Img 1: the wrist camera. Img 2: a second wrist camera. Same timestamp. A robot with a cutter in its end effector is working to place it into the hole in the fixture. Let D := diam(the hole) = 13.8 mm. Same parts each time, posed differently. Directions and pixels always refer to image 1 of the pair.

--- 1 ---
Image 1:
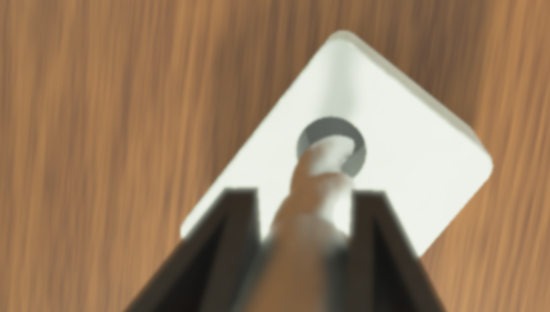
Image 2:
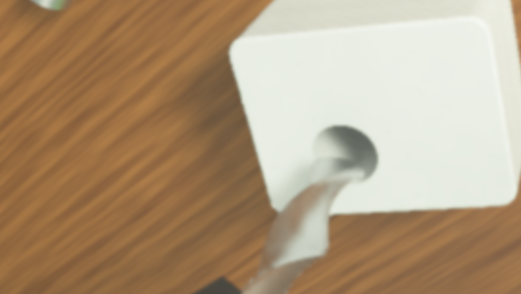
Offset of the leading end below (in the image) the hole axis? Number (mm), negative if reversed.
0.0
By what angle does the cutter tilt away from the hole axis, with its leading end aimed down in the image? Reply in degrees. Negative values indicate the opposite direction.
0.0
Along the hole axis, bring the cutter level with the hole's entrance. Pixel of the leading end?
[331, 151]
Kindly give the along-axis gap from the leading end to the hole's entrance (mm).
5.0

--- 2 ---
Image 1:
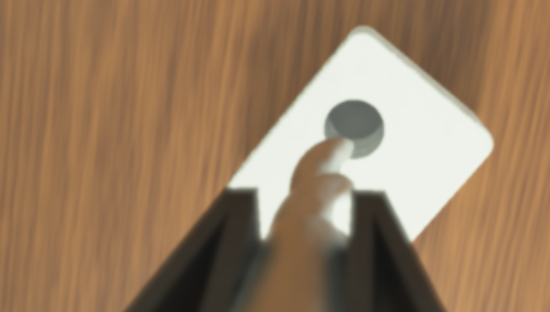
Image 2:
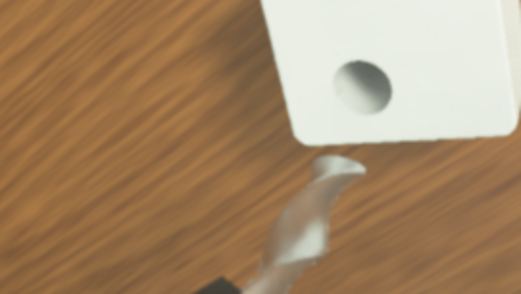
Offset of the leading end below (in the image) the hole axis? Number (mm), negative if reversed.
0.1
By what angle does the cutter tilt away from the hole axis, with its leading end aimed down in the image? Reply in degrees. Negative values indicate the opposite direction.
0.2
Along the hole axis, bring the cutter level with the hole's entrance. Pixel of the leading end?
[336, 129]
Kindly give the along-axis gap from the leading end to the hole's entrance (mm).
29.3

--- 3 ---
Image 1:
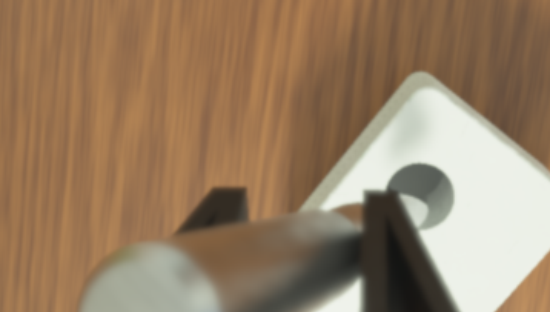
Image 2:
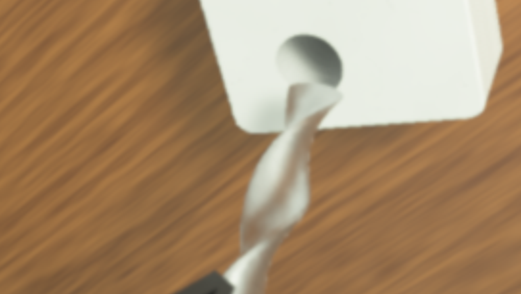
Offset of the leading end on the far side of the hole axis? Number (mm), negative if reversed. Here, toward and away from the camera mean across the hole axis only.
1.6
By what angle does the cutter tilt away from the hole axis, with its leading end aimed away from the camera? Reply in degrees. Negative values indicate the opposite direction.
15.0
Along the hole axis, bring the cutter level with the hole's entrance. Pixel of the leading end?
[401, 207]
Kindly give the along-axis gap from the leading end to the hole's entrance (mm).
9.3
